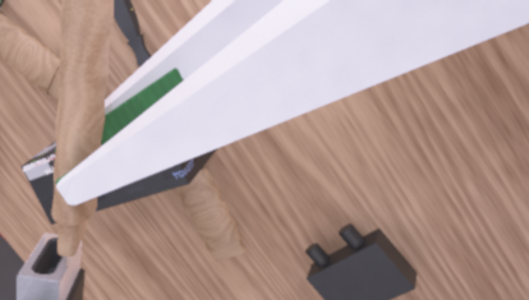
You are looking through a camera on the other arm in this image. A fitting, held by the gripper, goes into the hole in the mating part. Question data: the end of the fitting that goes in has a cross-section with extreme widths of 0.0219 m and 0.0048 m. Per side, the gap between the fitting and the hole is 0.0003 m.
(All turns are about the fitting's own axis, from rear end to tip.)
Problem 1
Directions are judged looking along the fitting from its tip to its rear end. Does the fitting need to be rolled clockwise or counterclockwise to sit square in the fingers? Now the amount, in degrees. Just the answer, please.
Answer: clockwise, 13 degrees
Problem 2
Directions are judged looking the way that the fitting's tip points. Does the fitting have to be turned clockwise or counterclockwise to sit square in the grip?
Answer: counterclockwise
